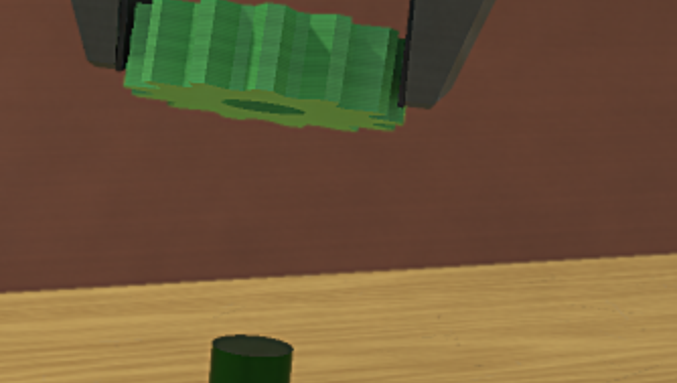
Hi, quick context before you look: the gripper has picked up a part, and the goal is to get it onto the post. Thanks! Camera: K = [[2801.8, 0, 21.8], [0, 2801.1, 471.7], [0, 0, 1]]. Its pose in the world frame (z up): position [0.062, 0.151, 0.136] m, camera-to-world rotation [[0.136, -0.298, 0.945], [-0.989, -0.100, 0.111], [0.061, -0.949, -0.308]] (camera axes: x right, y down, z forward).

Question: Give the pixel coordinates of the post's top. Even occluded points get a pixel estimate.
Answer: [252, 345]

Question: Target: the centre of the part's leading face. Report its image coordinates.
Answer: [262, 107]

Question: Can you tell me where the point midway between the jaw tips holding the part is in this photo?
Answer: [269, 81]

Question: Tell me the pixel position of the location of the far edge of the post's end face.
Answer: [253, 335]

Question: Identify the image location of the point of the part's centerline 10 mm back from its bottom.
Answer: [273, 33]

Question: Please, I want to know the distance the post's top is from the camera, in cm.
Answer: 38.6 cm

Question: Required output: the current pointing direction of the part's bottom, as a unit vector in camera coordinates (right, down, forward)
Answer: [-0.14, 0.99, 0.03]

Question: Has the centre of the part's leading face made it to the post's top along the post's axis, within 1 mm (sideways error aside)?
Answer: no

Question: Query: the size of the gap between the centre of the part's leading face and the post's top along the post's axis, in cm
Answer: 3.22

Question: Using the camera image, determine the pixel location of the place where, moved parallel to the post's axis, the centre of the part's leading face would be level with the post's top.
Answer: [242, 336]

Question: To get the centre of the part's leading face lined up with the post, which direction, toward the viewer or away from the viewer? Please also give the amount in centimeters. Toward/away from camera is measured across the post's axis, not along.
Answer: 0.44 cm toward

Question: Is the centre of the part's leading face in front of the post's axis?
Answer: no

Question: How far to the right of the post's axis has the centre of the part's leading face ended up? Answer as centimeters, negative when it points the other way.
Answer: -0.15

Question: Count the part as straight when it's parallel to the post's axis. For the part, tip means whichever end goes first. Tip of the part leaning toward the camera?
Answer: Yes

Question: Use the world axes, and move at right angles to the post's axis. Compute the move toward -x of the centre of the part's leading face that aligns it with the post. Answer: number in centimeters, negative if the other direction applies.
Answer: 0.44

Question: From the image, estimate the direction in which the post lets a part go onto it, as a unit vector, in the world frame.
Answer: [0.00, 0.00, -1.00]

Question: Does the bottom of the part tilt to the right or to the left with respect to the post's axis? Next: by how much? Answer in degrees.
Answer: 3.3 degrees left

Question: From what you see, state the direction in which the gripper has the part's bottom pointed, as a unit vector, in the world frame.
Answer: [-0.29, 0.05, -0.96]

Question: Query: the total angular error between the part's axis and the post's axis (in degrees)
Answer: 17.1

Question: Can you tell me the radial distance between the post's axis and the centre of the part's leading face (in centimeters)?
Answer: 0.47
